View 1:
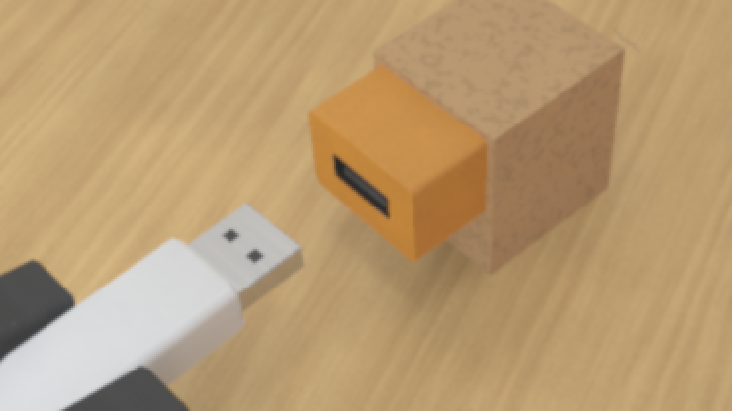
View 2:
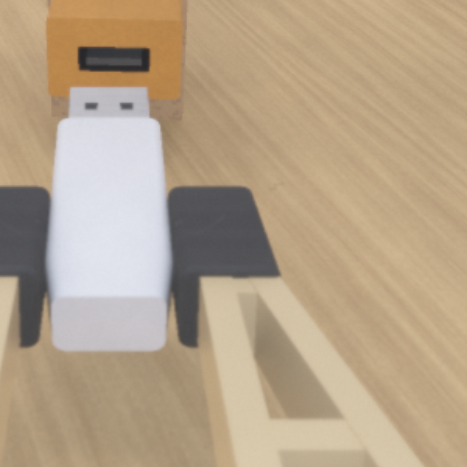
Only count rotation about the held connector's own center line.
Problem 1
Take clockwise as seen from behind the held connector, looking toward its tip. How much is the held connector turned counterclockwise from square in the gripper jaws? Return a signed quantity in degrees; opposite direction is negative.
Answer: 0.0
